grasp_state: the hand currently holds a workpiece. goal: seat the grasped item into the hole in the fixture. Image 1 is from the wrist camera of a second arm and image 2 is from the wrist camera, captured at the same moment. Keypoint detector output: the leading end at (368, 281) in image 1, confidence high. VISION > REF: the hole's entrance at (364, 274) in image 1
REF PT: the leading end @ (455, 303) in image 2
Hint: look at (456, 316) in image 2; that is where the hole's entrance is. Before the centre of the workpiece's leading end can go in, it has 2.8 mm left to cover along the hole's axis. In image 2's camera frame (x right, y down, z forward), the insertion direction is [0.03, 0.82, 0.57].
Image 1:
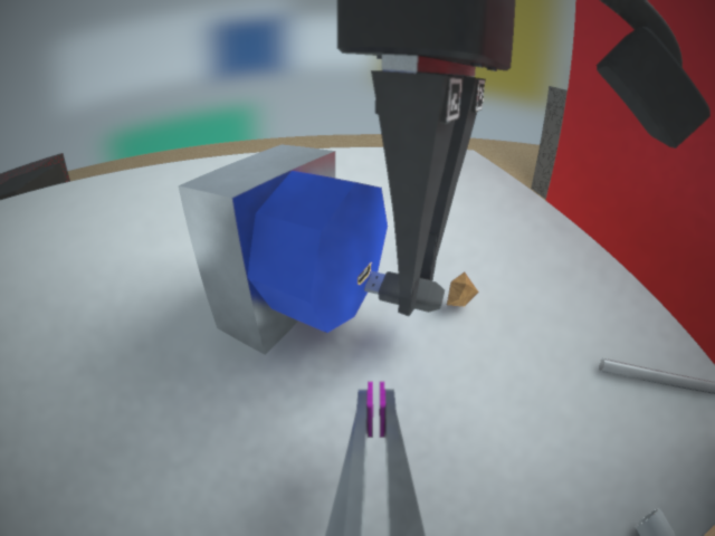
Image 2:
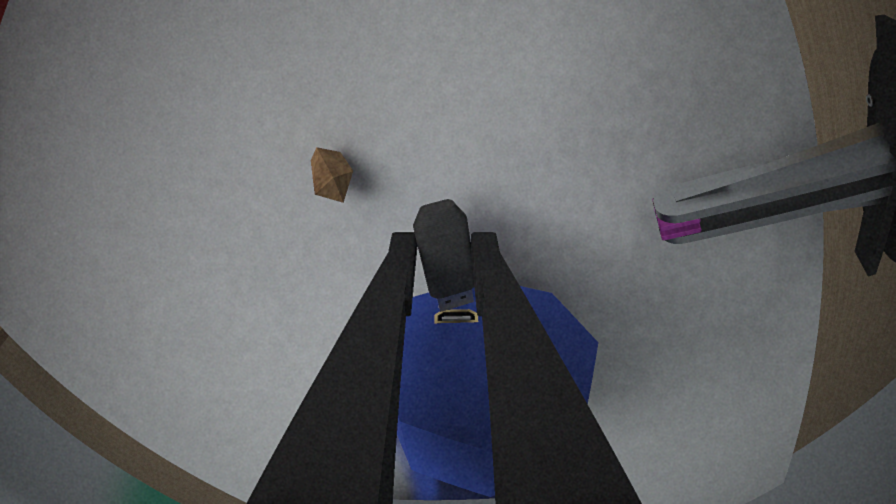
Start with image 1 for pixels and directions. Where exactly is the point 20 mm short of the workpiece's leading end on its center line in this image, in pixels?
(401, 289)
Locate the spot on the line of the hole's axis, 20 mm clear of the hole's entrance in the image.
(395, 284)
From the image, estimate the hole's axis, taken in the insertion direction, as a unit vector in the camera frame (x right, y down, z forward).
[-0.88, -0.28, 0.39]
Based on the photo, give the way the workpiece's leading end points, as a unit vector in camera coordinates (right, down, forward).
[-0.93, -0.21, 0.30]
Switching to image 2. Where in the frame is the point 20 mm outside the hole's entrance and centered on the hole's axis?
(455, 276)
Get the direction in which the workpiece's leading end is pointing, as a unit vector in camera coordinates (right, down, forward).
[0.16, 0.81, 0.56]
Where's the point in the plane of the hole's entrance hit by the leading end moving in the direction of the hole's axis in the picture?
(455, 308)
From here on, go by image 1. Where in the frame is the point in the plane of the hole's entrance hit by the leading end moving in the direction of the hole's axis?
(364, 280)
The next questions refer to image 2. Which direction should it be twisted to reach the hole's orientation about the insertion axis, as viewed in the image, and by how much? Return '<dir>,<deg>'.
clockwise,14
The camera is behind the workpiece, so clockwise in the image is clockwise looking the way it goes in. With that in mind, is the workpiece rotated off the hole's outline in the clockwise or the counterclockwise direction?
It's rotated off in the counterclockwise direction.
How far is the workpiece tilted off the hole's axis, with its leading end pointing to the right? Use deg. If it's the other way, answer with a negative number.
7
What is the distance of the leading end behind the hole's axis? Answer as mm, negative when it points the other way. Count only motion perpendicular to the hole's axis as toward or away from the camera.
4
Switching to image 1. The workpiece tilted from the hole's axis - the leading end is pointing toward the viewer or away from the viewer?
toward
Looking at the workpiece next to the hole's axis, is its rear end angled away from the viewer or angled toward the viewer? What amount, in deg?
6° away
